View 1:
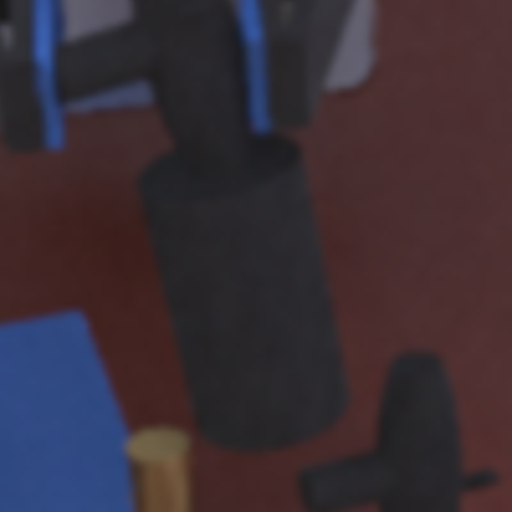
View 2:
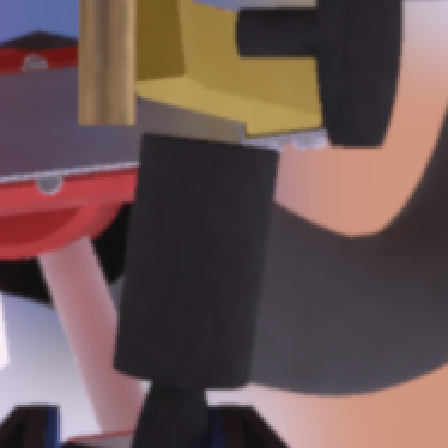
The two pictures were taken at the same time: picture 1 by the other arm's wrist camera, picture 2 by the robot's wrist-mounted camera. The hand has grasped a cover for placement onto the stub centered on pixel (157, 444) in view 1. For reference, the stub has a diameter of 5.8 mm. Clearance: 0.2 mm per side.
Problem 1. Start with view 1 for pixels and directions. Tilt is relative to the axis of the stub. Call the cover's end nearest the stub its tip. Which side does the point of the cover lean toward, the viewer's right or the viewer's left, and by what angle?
The viewer's right, 7°

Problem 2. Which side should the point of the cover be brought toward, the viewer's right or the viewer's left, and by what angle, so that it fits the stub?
The viewer's left, 7°

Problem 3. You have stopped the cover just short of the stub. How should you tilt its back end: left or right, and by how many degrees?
Right, 7°

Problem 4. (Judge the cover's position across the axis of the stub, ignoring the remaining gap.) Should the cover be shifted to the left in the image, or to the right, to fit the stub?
It should be shifted to the left.

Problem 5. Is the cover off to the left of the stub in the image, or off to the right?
It's off to the right.

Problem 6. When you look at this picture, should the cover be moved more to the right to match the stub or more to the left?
left
